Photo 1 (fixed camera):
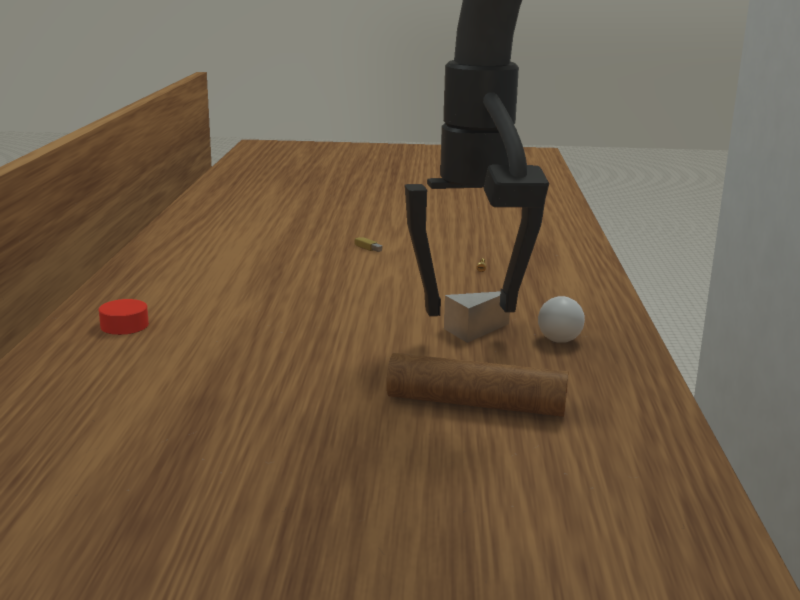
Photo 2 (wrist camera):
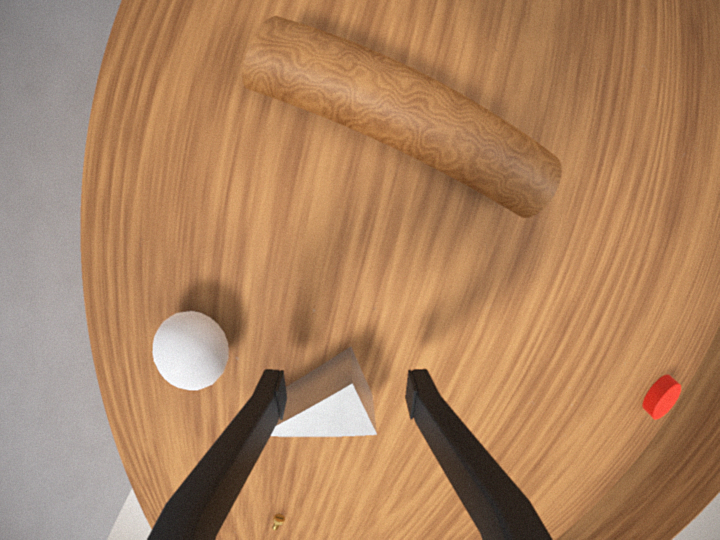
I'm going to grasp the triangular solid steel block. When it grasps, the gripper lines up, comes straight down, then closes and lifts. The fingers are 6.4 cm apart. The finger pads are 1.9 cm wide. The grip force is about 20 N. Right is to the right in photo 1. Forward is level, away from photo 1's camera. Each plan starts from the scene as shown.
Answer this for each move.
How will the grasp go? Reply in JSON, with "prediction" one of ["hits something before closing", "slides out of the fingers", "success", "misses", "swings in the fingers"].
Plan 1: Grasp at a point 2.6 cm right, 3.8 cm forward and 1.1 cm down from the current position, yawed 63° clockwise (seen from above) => {"prediction": "success"}
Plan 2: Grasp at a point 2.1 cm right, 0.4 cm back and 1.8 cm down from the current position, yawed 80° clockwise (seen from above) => {"prediction": "hits something before closing"}
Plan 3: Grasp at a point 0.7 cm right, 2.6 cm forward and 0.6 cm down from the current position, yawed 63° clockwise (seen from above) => {"prediction": "success"}
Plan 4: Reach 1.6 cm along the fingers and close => {"prediction": "slides out of the fingers"}
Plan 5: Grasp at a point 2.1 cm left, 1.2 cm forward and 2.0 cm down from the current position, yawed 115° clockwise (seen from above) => {"prediction": "slides out of the fingers"}
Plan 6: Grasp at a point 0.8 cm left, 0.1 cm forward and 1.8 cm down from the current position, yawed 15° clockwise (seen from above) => {"prediction": "slides out of the fingers"}
